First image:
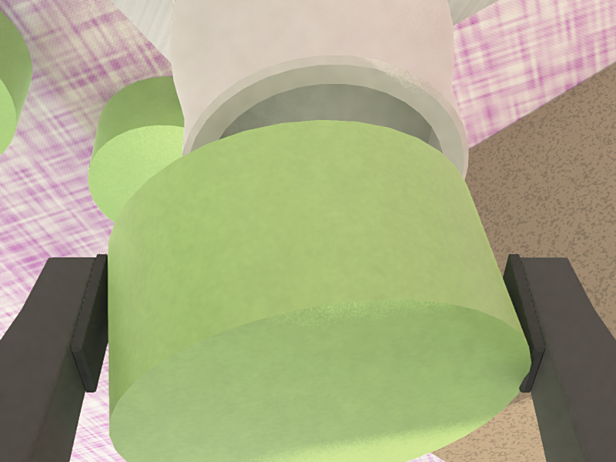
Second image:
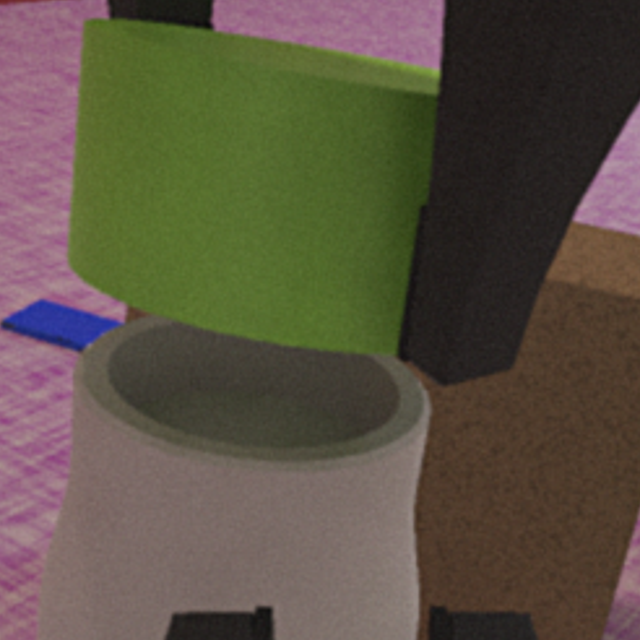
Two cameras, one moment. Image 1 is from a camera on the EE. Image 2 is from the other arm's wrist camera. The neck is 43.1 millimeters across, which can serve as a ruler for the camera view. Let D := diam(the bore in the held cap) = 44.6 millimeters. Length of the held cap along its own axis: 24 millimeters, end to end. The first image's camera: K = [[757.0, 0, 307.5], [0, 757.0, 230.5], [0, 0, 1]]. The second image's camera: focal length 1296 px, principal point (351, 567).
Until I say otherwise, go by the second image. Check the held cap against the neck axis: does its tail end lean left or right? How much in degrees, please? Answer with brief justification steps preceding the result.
Leading end at (291, 288)
20 mm back along its center line: (318, 101)
If it were straight, that would be at (313, 105)
The difference has a component of 5.3 px right
At about 9.57 px/mm, that's 5.3 / 9.57 = 0.6 mm
Its tail end leans asin(0.6 / 20) = 2° that way, so its leading end points left
=> Right, 2 degrees

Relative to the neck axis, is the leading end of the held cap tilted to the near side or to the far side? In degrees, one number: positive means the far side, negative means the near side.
-8

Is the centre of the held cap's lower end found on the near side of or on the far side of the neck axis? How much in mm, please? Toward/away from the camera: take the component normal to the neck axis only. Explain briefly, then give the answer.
The second image: leading end at (291, 288), neck at (255, 377)
The first image: leading end at (293, 249), neck at (326, 180)
Let g be the gap along the axis, d the offset away from the second image's camera, and s the offset to the right in the second image
s ≈ 3.0 mm
In the second image it looks 10.3 mm out along the axis: 0.91 g + 0.42 d = 10.3
In the first image it looks -5.4 mm across the axis (right is positive): 0.76 d - 0.65 s = -5.4
Solving: g = 13.4 mm, d = -4.5 mm
=> Near side, 4.5 mm

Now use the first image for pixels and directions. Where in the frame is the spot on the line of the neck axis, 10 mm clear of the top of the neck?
(331, 229)

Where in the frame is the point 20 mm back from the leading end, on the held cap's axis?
(318, 381)

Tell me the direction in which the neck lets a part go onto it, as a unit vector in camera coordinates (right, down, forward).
[-0.06, -0.73, 0.68]

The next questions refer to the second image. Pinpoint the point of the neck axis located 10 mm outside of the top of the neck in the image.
(263, 299)

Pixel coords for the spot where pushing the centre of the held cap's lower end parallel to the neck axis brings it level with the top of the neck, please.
(279, 396)

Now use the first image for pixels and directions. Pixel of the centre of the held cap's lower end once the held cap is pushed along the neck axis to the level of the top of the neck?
(289, 182)

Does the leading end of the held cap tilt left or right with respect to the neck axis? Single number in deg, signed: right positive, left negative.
-6

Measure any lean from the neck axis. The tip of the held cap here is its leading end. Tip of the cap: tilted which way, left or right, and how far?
6° to the left

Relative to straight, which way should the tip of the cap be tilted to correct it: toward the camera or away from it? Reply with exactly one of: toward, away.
away
